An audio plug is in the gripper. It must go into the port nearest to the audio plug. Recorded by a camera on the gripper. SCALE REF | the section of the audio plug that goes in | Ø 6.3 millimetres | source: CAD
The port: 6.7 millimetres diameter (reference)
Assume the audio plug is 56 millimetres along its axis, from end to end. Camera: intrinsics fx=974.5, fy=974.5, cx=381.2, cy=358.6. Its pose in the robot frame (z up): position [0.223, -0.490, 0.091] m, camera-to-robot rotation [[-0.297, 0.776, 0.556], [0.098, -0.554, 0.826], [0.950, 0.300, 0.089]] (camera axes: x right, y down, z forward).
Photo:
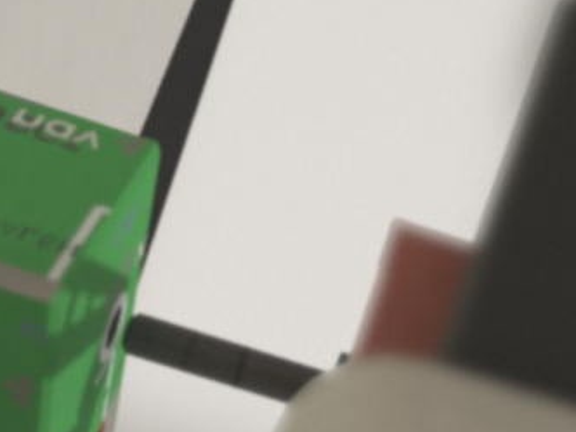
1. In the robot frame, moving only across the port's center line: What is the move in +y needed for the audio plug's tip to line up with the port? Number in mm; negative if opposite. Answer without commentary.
0.0
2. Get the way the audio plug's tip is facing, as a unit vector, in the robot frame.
[0.00, 0.00, -1.00]
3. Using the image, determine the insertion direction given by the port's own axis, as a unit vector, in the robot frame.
[0.00, 0.00, -1.00]
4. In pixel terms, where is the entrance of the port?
(113, 327)
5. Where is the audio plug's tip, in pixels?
(126, 331)
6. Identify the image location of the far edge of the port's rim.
(117, 328)
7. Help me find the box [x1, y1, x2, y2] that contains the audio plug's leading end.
[121, 316, 131, 346]
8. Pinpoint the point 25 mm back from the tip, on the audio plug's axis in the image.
(294, 383)
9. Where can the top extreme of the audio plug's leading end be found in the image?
(131, 316)
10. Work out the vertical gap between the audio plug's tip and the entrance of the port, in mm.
1.9 mm
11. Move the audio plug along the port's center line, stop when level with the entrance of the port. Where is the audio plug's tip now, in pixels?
(113, 327)
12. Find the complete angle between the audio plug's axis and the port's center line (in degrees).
0°
